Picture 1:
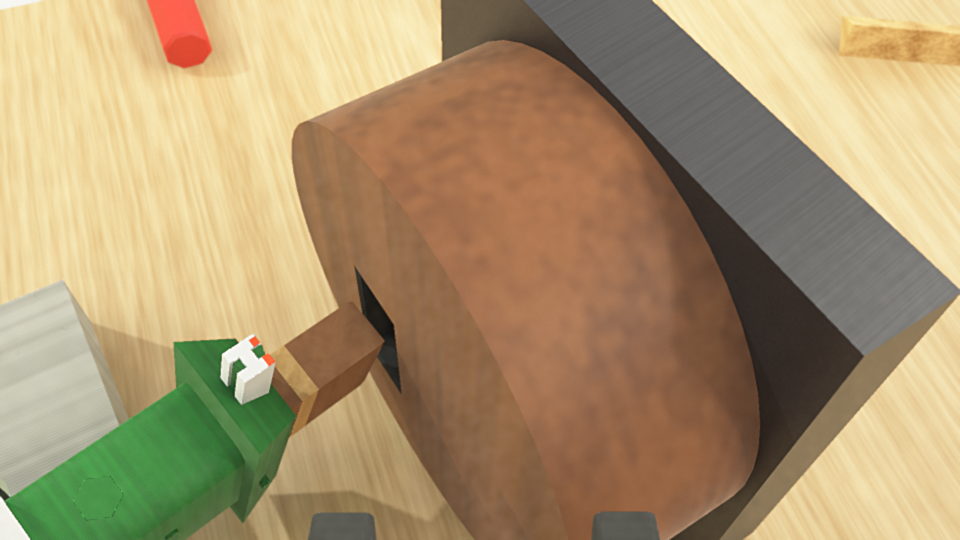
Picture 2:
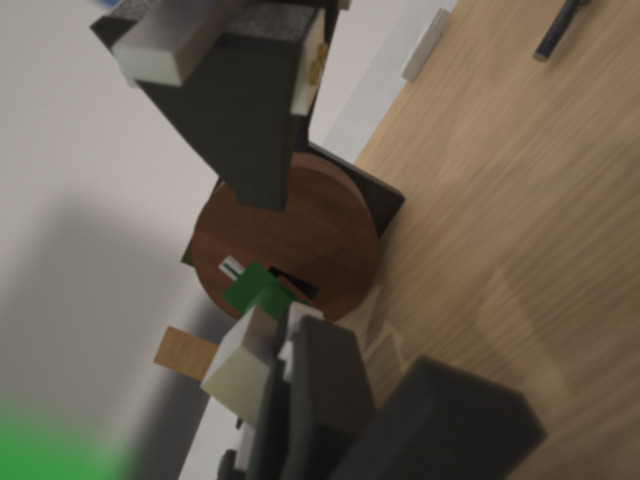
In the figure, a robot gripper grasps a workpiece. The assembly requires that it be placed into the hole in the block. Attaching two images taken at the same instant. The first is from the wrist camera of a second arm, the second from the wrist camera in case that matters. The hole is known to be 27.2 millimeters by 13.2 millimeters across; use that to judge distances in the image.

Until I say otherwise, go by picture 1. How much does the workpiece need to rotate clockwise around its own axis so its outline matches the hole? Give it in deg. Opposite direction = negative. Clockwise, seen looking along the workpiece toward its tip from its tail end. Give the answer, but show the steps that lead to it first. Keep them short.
Across its tip, its midline runs from [343, 324] to [374, 361]
Matched to the hole, that would run from [343, 326] to [374, 359]
So it's rolled about 15° clockwise
Answer: -15
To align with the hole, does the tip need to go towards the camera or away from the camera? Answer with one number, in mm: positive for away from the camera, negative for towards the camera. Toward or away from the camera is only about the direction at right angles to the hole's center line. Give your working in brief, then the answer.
Picture 1: tip at [358, 342], hole at [379, 333]
Picture 2: tip at [292, 296], hole at [289, 287]
Let g be the gap along the axis, d the offset away from picture 1's camera, and s the offset downward in picture 1
s ≈ -0.2 mm
In picture 1 it looks 4.2 mm out along the axis: 0.98 g + 0.19 d = 4.2
In picture 2 it looks 1.9 mm across the axis (right is positive): 0.65 d + 0.76 s = 1.9
Solving: g = 3.7 mm, d = 3.2 mm
Answer: -3.2
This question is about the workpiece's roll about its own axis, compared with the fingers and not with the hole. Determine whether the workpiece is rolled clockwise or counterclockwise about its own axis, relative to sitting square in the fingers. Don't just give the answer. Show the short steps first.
Across its tip, its midline runs from [343, 324] to [374, 361]
Square in the fingers, that would run from [343, 327] to [374, 358]
So it's rolled about 18° clockwise
Answer: clockwise
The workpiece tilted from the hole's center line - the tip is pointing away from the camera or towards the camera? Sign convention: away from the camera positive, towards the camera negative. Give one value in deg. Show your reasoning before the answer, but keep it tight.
If it were straight, the workpiece would be seen about 81° from end-on
It's seen about 71° from end-on
Its tail end leans 81 - 71 = 10° towards the camera, so its tip points away from the camera
Answer: 10
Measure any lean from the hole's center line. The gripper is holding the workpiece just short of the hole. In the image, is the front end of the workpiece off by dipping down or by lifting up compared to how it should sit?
up
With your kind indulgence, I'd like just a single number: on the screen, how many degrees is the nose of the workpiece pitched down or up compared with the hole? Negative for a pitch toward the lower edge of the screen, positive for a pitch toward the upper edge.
+7°
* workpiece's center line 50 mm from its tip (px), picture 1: [123, 509]
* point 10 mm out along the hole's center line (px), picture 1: [332, 358]
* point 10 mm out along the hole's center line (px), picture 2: [288, 298]
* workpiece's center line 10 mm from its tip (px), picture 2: [291, 303]
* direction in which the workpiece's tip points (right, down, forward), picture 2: [-0.03, -0.20, 0.98]
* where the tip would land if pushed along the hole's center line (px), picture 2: [292, 292]
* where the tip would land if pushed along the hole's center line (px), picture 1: [375, 333]
